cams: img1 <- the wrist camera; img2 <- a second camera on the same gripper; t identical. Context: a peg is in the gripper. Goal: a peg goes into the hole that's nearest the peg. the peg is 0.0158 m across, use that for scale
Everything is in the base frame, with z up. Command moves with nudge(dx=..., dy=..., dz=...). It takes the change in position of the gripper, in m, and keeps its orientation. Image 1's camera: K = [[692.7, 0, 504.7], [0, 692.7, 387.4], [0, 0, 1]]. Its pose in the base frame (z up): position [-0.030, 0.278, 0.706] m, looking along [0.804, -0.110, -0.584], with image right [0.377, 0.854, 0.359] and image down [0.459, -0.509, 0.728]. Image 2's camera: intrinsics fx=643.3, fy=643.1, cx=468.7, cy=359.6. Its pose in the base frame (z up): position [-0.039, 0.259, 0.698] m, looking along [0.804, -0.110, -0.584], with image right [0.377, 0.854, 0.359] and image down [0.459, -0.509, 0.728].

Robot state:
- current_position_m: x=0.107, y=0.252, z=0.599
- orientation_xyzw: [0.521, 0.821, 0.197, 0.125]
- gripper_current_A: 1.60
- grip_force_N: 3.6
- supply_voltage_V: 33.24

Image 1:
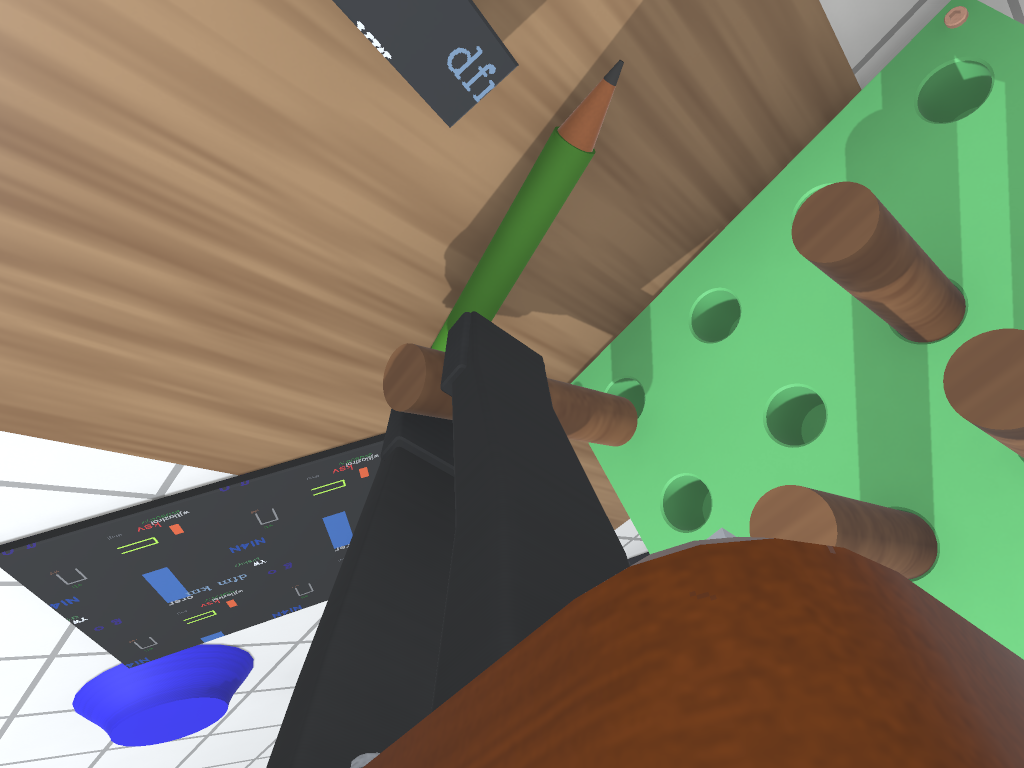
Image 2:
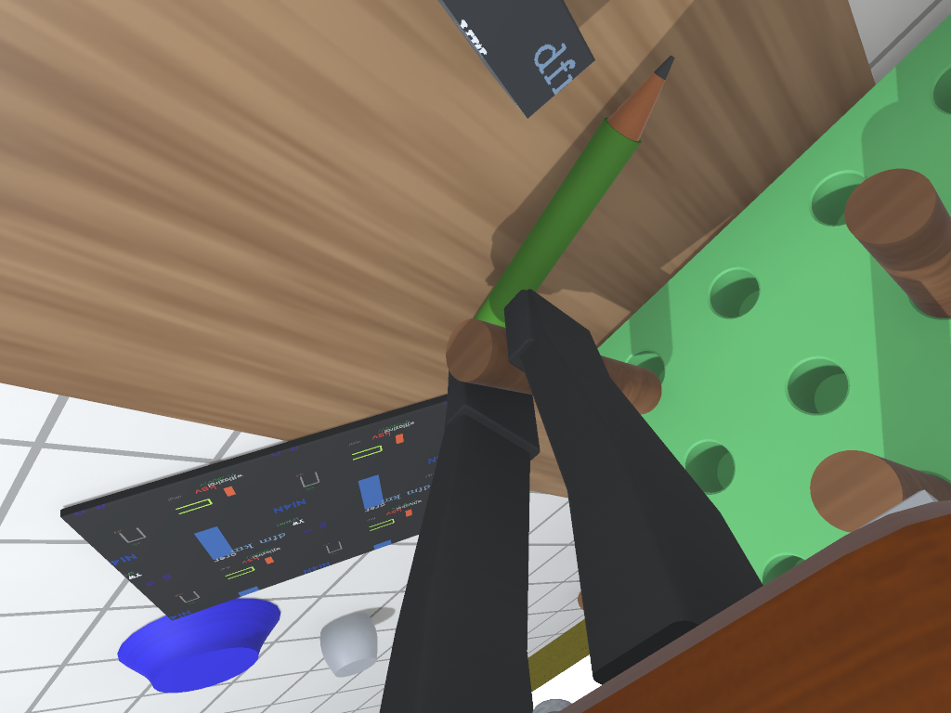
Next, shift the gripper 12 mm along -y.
nudge(dx=0.000, dy=-0.012, dz=0.000)
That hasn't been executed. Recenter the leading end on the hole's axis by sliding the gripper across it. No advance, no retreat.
nudge(dx=0.000, dy=0.001, dz=-0.010)
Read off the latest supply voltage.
33.24 V
